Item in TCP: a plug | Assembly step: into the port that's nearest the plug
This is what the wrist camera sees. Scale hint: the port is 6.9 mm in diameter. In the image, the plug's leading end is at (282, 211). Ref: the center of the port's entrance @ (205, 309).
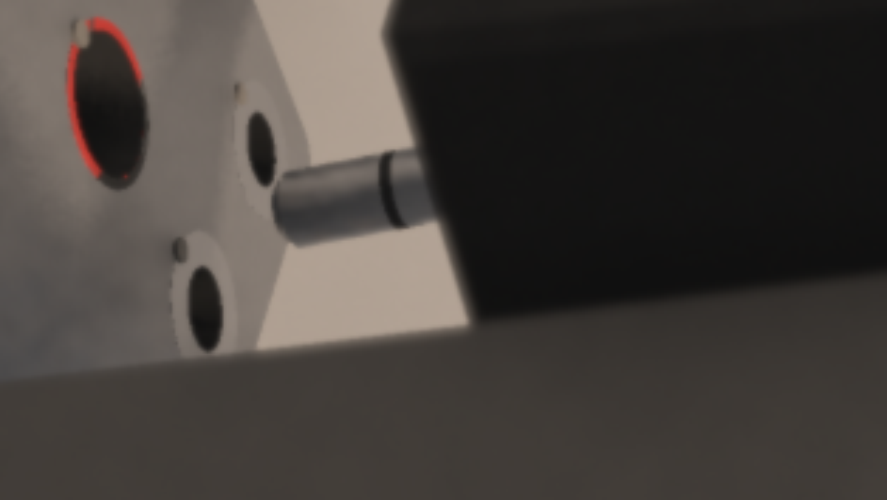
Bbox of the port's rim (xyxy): [186, 266, 222, 352]
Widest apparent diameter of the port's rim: 87 px
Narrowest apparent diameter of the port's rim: 35 px
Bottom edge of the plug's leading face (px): (287, 238)
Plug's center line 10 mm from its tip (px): (404, 188)
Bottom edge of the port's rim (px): (209, 352)
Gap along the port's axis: 7.4 mm
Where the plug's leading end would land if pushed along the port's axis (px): (191, 225)

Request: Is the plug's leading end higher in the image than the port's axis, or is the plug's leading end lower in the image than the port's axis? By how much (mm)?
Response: 6.8 mm higher

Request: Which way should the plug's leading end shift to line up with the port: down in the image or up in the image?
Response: Down
